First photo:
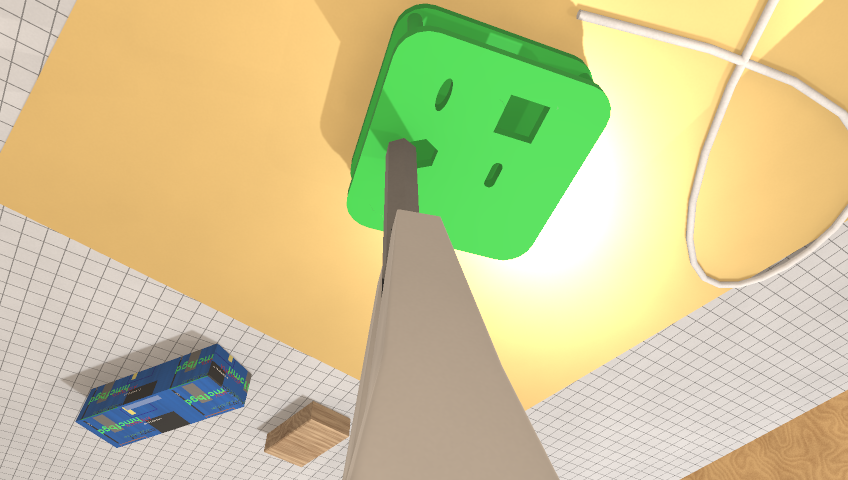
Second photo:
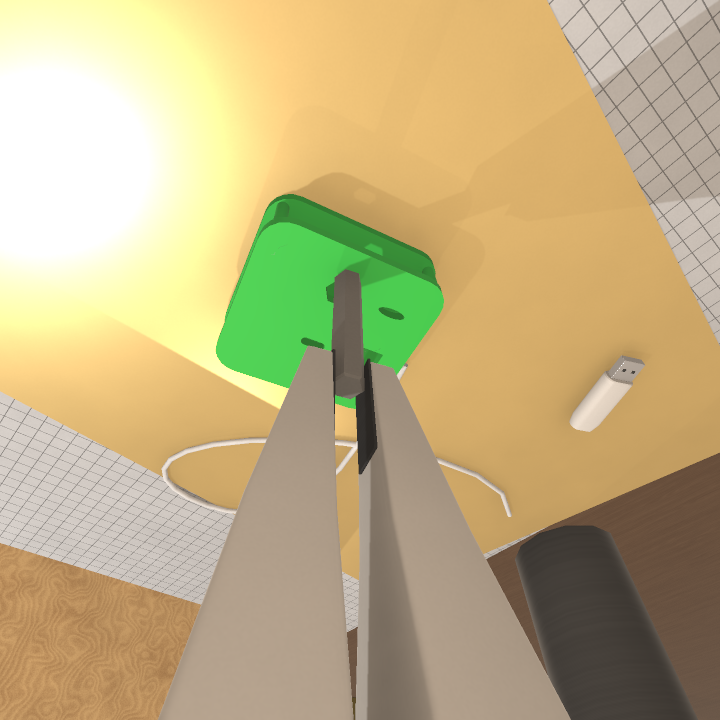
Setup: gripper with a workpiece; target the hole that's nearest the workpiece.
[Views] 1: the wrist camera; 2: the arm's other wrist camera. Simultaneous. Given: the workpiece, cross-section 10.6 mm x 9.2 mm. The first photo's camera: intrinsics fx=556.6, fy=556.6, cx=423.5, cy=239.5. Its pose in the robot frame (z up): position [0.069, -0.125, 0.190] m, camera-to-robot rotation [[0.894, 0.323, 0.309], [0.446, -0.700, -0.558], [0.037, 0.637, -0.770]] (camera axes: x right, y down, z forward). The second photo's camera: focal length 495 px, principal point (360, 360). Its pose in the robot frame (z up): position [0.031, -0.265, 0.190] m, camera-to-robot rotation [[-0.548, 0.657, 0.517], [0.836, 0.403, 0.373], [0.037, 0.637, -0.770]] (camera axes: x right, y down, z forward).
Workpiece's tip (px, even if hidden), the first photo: (400, 150)
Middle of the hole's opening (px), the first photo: (420, 154)
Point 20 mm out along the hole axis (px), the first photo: (422, 187)
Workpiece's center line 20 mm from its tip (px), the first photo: (401, 185)
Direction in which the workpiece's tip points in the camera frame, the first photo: [-0.04, -0.65, 0.76]
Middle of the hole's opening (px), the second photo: (340, 293)
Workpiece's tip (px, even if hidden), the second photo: (348, 280)
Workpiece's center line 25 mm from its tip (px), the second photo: (347, 318)
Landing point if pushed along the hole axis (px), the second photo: (348, 278)
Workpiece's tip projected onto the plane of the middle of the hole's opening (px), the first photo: (400, 148)
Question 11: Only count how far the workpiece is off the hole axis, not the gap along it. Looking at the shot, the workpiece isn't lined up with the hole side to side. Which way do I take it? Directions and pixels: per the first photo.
Right
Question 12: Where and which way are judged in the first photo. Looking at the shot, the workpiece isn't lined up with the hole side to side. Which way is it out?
Left
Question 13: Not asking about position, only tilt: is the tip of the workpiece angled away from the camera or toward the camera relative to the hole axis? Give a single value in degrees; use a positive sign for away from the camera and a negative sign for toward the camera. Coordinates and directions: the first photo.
-1
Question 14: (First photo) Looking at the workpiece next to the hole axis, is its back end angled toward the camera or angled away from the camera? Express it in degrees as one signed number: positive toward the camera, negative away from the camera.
-1
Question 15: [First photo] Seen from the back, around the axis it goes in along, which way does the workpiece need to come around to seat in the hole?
Clockwise
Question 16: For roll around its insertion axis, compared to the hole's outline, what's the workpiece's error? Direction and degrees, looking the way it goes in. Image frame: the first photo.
Counterclockwise 6°
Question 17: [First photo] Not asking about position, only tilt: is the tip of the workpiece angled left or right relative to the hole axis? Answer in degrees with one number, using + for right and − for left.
0
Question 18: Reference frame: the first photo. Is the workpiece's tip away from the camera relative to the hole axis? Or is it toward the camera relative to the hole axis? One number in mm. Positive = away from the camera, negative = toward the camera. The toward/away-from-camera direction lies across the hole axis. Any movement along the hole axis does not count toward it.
-2.4
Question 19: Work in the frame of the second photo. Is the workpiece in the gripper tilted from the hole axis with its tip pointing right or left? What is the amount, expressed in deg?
1° right
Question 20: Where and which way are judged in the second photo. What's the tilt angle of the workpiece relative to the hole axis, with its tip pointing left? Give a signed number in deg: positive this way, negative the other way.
-1
